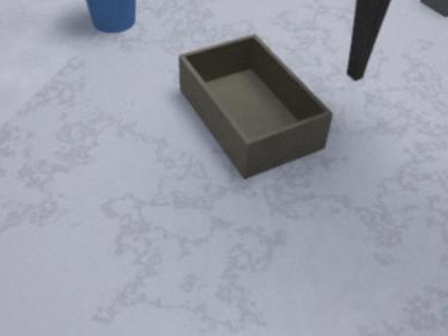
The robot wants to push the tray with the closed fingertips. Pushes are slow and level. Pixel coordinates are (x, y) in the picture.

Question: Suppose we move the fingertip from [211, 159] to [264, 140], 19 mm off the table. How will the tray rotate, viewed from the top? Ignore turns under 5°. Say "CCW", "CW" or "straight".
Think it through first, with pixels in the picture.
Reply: In the picture, it goes mostly right.
The center of mass is at [249, 105].
The push's line passes below the center of mass.
Pushing right, below the center of mass, turns it counterclockwise.
Answer: CCW
